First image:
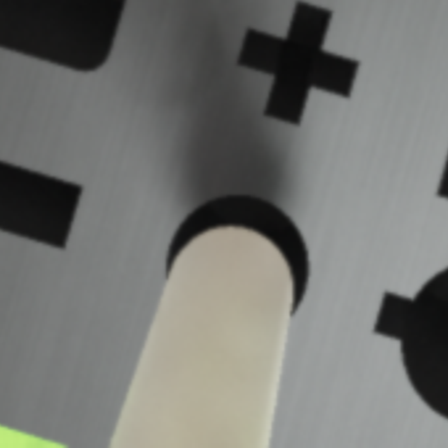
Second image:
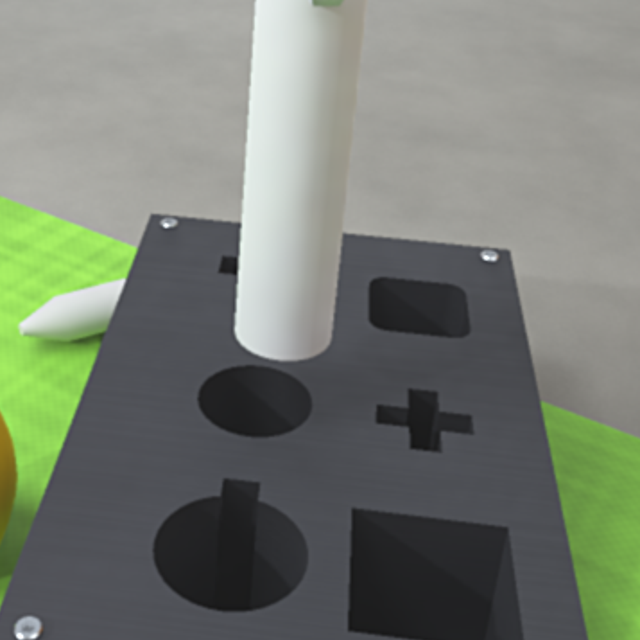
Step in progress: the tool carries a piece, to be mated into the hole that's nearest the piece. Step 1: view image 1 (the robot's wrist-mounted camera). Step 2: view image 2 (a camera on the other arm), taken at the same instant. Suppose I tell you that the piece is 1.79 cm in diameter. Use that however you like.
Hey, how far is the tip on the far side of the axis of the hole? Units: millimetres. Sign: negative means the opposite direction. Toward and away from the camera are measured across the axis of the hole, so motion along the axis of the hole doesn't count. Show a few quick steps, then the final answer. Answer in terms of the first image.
The first image: tip at (230, 291), hole at (237, 268)
The second image: tip at (283, 332), hole at (254, 399)
Let g be the gap along the axis, d the offset away from the first image's camera, and s the offset to the right in the first image
s ≈ -0.3 mm
In the first image it looks 3.0 mm out along the axis: 0.44 g + 0.9 d = 3.0
In the second image it looks 12.7 mm out along the axis: 0.79 g - 0.01 d - 0.61 s = 12.7
Solving: g = 15.8 mm, d = -4.4 mm
Answer: -4.4
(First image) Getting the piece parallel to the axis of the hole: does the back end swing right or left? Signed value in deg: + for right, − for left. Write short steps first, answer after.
Tip at (230, 291)
30 mm back along its center line: (198, 414)
If it were straight, that would be at (201, 415)
The difference has a component of 2.9 px left
At about 8.2 px/mm, that's 2.9 / 8.2 = 0.4 mm
Its back end leans asin(0.4 / 30) = 1° that way, so its tip points right
Answer: +1
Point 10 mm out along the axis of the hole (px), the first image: (229, 301)
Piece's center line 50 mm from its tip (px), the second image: (304, 81)
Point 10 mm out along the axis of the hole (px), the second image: (258, 357)
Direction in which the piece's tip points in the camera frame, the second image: [-0.05, 0.90, 0.44]
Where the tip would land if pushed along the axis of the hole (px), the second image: (277, 400)
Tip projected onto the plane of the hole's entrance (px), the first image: (242, 239)
